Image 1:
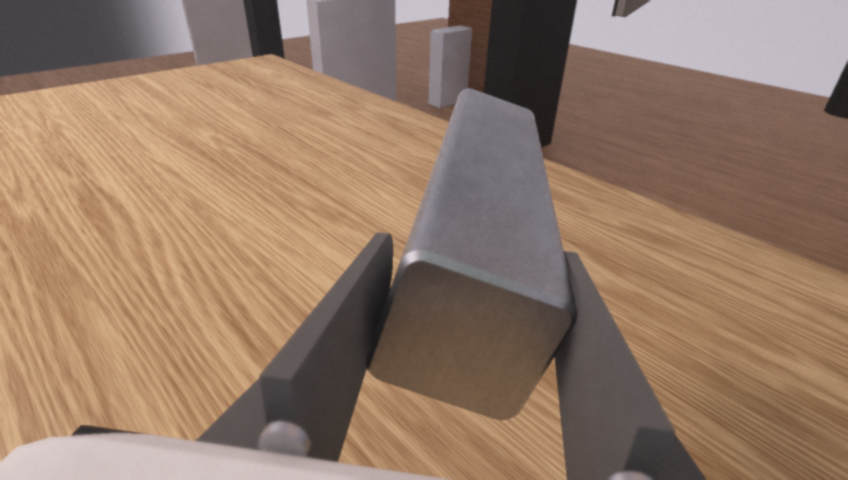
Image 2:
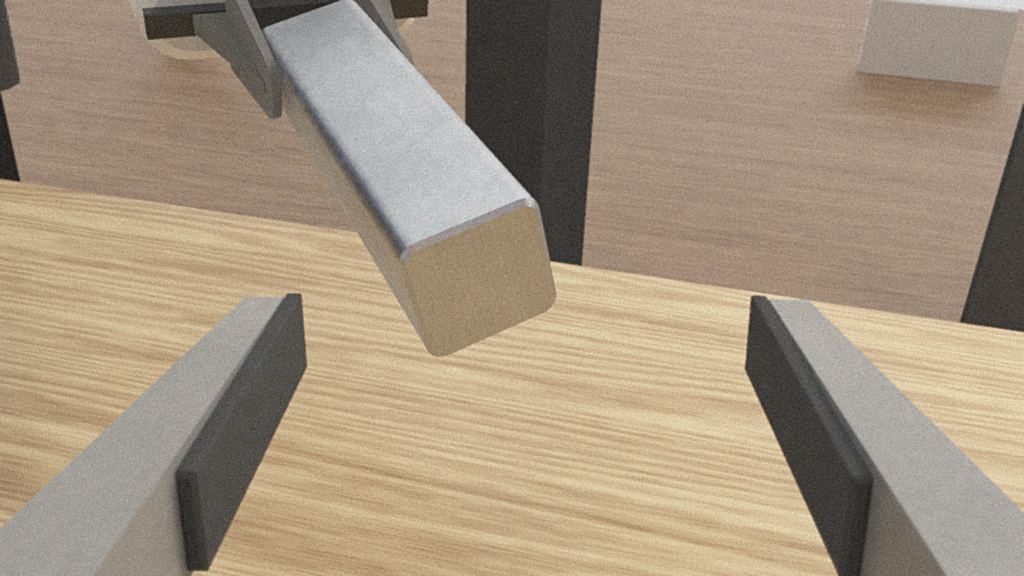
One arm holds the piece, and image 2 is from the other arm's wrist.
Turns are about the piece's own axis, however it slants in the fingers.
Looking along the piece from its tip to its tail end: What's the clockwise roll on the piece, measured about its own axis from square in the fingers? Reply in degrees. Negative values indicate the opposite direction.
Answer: -15
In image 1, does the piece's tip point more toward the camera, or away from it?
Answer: Away
